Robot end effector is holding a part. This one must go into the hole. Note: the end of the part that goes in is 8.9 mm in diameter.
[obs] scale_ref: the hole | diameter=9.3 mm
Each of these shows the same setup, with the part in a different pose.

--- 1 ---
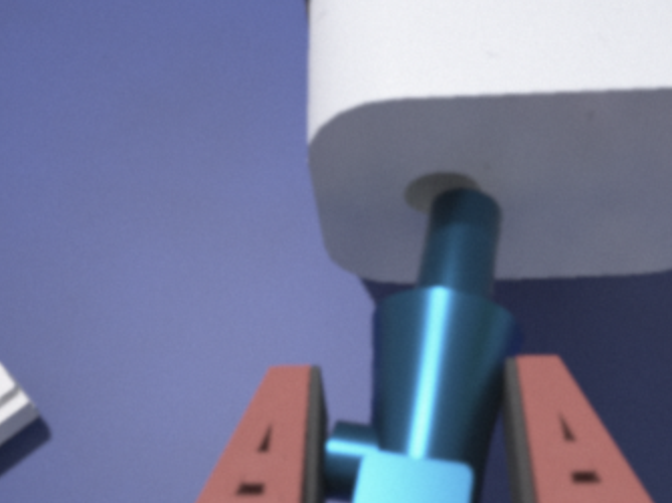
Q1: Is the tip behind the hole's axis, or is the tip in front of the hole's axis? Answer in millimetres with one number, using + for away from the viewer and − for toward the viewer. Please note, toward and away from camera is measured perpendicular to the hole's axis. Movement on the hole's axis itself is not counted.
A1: 2
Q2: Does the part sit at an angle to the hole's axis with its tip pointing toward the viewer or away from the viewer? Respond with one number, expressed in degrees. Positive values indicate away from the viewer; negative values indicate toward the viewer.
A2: 5
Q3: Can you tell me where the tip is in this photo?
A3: (466, 209)

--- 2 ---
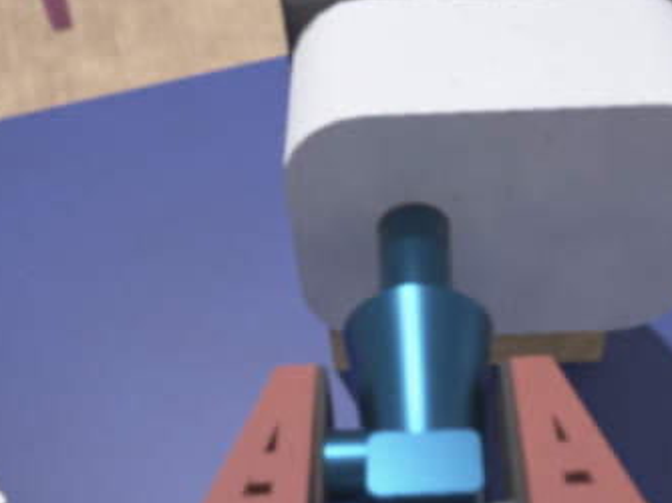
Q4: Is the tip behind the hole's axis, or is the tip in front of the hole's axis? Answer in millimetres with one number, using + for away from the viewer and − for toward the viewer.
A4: 0
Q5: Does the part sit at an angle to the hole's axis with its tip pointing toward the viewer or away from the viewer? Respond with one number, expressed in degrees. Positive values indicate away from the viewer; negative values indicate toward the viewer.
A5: 0
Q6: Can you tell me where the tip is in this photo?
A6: (413, 230)

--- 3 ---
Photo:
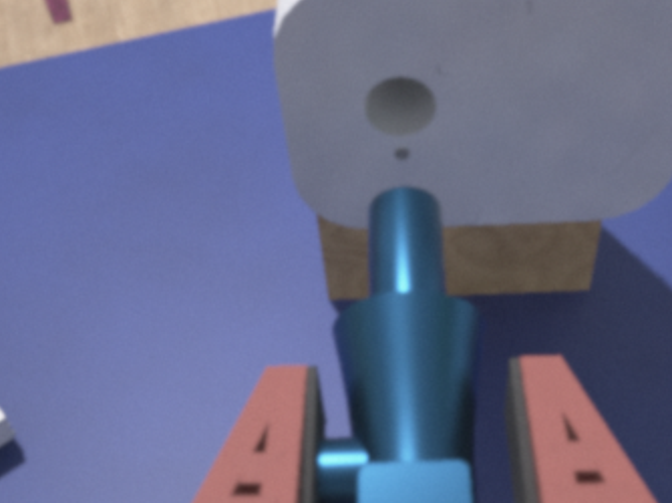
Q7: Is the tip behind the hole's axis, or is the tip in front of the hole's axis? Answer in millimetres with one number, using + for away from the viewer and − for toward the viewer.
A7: 3
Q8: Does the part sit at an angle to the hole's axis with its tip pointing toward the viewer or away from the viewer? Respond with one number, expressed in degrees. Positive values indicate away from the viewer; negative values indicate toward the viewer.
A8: -10
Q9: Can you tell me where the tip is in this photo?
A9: (404, 207)

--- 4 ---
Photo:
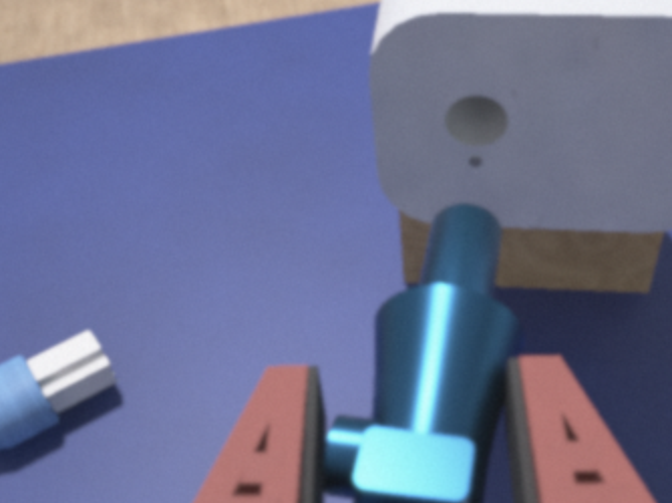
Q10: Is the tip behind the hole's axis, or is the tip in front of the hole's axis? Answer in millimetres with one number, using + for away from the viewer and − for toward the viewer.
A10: -5
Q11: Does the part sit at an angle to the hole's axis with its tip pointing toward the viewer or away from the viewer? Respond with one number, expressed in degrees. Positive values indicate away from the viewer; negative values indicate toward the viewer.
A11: 0
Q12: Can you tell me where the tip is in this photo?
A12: (467, 228)

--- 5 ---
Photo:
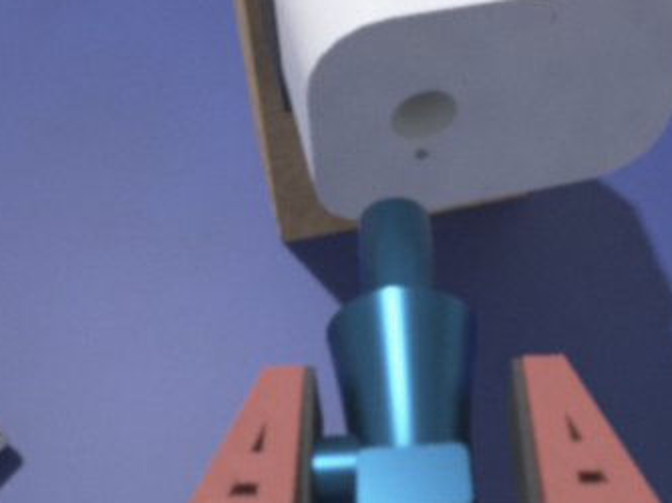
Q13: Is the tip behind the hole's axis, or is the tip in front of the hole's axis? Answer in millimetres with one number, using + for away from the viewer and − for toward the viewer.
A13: -2
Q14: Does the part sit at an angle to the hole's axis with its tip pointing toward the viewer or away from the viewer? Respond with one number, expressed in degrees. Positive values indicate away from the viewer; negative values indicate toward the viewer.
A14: 9
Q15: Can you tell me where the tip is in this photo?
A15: (394, 220)
